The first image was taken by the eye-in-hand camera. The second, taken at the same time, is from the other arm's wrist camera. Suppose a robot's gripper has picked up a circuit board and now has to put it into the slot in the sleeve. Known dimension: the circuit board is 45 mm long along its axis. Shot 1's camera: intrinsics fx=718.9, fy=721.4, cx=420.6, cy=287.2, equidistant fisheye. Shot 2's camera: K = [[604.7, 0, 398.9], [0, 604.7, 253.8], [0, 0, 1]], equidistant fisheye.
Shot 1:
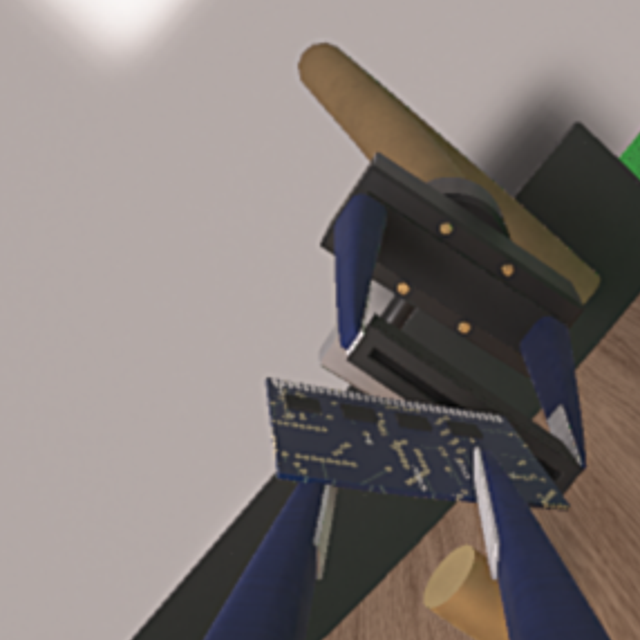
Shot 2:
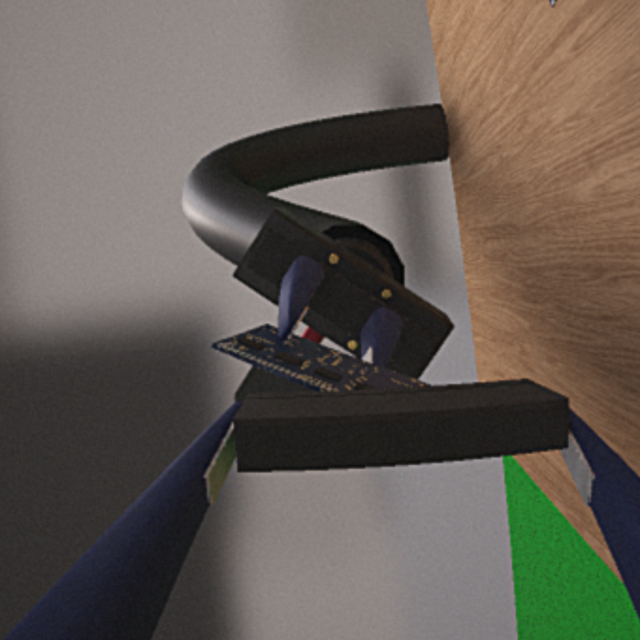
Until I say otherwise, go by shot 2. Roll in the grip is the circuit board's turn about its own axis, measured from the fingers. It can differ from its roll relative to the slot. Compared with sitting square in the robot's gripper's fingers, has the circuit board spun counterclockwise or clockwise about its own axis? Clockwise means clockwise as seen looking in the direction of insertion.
clockwise
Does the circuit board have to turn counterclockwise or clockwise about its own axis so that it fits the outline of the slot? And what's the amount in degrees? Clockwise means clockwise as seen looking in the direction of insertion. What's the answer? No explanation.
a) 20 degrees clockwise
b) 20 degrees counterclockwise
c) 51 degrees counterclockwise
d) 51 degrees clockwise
a
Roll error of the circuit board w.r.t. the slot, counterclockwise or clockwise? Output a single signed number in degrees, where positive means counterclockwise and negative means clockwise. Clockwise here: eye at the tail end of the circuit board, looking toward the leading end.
20
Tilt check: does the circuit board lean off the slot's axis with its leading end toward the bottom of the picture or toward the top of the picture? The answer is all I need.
down
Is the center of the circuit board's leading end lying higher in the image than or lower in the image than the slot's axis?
higher
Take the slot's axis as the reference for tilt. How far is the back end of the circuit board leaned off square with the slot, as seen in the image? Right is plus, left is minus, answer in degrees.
18°
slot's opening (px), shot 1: (468, 417)
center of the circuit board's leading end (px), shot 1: (390, 401)
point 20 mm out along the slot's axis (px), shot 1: (475, 437)
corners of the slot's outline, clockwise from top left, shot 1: (374, 348), (562, 474), (556, 481), (369, 356)
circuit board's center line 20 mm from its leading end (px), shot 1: (408, 438)
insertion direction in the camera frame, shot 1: [-0.02, -0.08, 1.00]
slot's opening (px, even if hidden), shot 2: (392, 409)
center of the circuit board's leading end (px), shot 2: (305, 384)
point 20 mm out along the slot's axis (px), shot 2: (384, 395)
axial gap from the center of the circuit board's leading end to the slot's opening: 18.5 mm
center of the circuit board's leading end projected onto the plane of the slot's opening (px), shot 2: (304, 396)
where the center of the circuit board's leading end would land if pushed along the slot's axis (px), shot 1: (391, 386)
